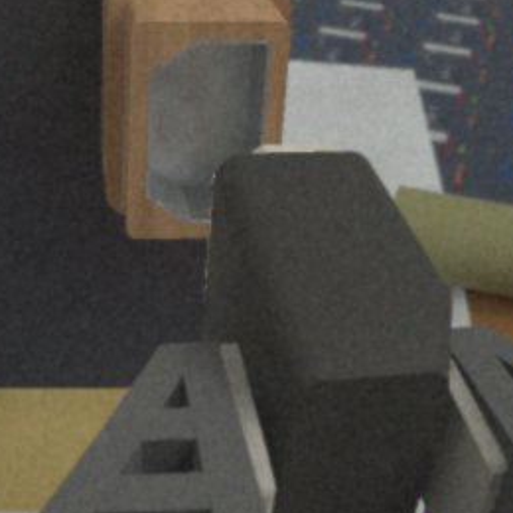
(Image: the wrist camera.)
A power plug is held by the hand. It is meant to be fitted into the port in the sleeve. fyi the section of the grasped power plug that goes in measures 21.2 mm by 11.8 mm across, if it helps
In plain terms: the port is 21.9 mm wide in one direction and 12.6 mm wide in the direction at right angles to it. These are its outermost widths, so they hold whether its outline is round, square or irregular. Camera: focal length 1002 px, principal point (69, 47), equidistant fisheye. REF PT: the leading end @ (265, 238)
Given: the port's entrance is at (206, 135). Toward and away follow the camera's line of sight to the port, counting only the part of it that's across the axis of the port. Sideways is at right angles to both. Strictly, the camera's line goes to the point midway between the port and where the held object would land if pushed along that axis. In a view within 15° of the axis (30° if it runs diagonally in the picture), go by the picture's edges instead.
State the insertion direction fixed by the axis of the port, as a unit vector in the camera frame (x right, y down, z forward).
[-0.01, -0.34, 0.94]

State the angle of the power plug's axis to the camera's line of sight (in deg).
33

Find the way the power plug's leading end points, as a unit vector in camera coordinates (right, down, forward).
[-0.01, -0.34, 0.94]

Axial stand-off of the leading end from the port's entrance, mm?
16 mm

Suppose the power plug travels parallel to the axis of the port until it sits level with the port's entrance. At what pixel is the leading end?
(239, 167)

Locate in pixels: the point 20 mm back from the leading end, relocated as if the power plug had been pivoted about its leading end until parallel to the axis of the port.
(307, 356)

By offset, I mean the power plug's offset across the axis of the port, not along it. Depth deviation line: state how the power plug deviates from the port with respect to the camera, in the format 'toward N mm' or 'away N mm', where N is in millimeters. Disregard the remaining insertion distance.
away 5 mm

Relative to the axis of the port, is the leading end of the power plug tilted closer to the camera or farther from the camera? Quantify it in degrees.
0°

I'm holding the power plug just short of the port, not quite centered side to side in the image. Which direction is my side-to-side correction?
Leftward.

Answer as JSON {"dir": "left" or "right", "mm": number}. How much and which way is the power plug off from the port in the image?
{"dir": "right", "mm": 2}
